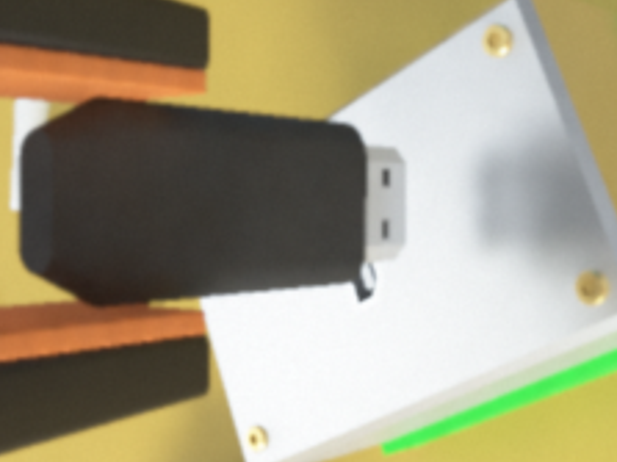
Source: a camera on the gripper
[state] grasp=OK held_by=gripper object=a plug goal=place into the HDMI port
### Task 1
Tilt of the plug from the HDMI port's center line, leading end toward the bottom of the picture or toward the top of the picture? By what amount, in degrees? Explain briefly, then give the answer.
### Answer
Leading end at [393, 204]
30 mm back along its center line: [199, 202]
If it were straight, that would be at [195, 204]
The difference has a component of 1.8 px toward the top of the picture
At about 10.19 px/mm, that's 1.8 / 10.19 = 0.2 mm
Its tail end leans asin(0.2 / 30) = 0° that way
=> 0°
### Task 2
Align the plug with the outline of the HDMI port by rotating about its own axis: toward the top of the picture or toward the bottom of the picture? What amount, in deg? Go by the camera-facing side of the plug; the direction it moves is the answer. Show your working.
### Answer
Across its leading end, its midline runs from [393, 261] to [394, 147]
Matched to the HDMI port, that would run from [411, 256] to [376, 152]
So it's rolled about 24° toward the bottom of the picture
=> 24° up
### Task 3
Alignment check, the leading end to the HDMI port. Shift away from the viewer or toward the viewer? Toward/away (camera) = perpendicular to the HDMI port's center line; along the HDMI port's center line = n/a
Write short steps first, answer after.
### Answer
Leading end at [393, 204], HDMI port at [355, 250]
Gap along the axis ≈ 9.4 mm
Pushed straight in, it lands at [440, 203]
Its miss has a component of 86.6 px toward the viewer
Scale that way ≈ 5.71 px/mm
Offset = 86.6 / 5.71 = 15.2 mm
=> away
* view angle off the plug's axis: 39°
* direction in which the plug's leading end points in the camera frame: [0.54, 0.01, 0.84]
